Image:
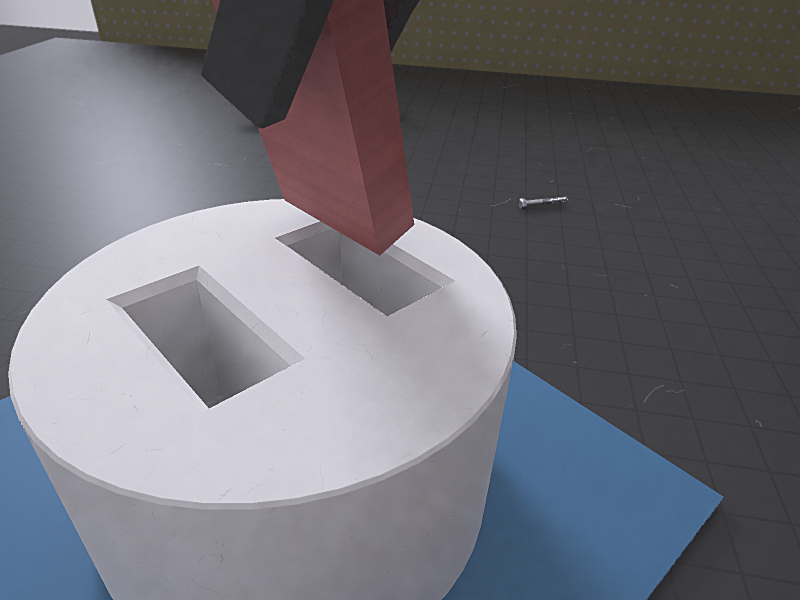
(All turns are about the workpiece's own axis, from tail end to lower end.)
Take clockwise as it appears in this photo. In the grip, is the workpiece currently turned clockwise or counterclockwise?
clockwise
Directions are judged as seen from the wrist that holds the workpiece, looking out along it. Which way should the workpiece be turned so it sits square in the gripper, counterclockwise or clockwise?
counterclockwise
